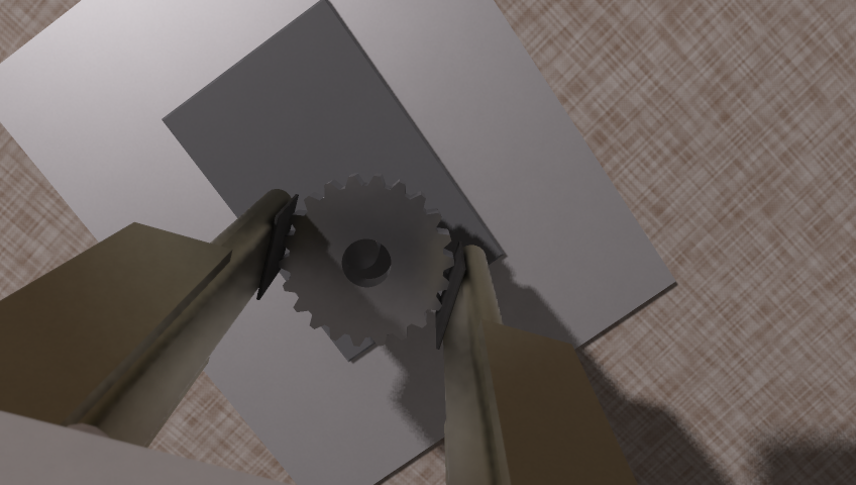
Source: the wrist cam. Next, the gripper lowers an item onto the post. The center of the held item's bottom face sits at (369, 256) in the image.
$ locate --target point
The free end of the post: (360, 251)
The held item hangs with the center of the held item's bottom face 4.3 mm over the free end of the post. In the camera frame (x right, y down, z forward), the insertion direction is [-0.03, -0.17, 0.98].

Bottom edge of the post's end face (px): (360, 269)
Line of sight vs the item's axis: 13 deg
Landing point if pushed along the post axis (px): (370, 253)
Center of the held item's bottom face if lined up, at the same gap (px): (358, 254)

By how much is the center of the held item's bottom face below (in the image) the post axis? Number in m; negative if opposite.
0.0005

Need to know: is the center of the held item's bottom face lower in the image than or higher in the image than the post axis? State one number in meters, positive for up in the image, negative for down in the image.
-0.0005
